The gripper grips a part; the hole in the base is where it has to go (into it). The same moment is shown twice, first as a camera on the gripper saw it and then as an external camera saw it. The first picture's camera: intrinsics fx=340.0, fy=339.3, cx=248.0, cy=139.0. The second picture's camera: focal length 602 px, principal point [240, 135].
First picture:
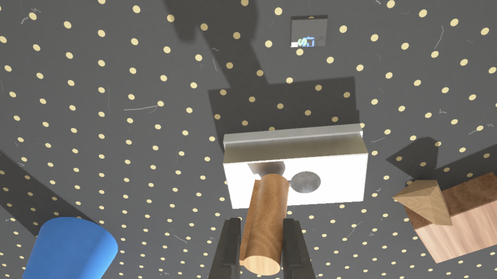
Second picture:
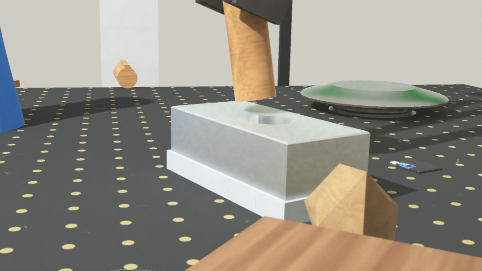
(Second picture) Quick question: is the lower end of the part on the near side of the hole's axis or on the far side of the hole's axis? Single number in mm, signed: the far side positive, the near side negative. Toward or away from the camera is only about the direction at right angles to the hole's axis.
18.7
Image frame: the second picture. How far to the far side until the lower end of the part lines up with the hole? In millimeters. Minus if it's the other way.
-18.7
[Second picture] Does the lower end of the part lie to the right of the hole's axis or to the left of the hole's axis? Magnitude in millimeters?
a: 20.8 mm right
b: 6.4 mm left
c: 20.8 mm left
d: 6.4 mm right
b
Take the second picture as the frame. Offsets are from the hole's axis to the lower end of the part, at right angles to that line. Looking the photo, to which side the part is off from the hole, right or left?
Left
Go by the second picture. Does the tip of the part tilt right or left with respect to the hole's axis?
Right
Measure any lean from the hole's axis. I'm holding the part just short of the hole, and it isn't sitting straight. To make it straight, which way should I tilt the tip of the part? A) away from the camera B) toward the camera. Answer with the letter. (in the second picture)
A
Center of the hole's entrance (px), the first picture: [305, 182]
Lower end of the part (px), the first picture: [274, 184]
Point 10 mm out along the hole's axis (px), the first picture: [307, 194]
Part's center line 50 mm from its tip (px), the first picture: [262, 260]
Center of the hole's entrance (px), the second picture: [270, 120]
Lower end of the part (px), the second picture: [255, 98]
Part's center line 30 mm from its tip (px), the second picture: [247, 29]
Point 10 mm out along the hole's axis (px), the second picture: [271, 95]
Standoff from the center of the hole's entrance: 5.6 mm
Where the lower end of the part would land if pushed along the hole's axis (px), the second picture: [255, 111]
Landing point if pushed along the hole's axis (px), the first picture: [274, 177]
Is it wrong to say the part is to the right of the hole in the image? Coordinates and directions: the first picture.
Yes
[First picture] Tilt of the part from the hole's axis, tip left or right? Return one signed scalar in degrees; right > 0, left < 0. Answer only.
9
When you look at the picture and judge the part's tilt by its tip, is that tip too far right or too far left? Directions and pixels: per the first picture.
The tip is too far right.
